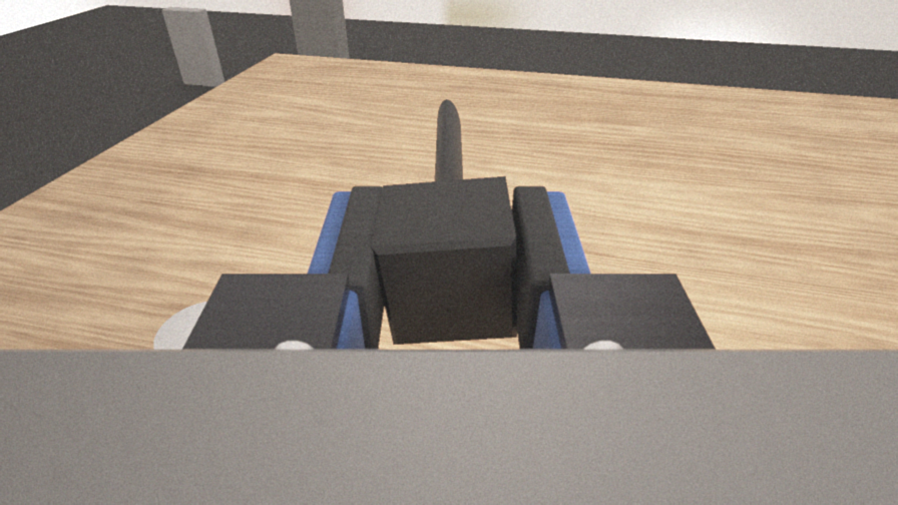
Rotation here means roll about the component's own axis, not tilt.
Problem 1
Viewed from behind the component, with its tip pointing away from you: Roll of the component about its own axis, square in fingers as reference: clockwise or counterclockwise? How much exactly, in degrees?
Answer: 5° counterclockwise
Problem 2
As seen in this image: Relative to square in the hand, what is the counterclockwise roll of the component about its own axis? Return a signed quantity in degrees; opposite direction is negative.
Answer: 5
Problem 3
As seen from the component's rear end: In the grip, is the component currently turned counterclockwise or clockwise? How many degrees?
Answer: 5° counterclockwise
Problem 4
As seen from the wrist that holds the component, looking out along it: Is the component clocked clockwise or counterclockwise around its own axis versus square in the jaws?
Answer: counterclockwise
